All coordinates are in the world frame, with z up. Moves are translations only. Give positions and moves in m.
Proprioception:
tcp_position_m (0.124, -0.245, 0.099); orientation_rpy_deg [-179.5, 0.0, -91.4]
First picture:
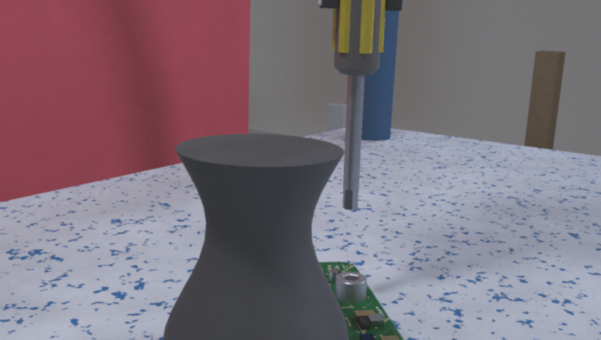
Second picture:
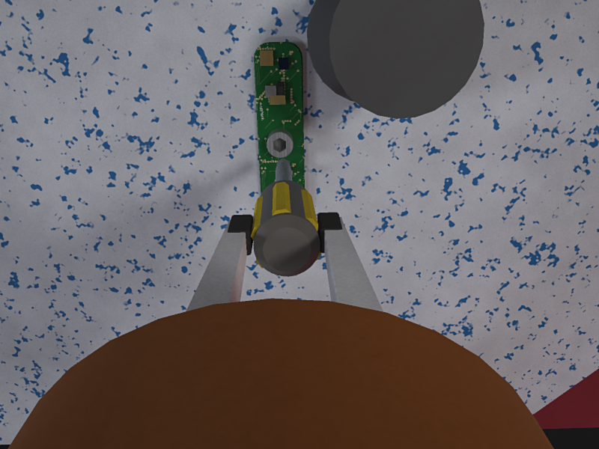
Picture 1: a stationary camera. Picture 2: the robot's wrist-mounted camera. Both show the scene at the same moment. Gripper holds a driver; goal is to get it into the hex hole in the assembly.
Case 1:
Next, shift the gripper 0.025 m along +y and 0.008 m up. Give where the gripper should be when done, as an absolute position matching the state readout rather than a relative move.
(0.124, -0.220, 0.107)
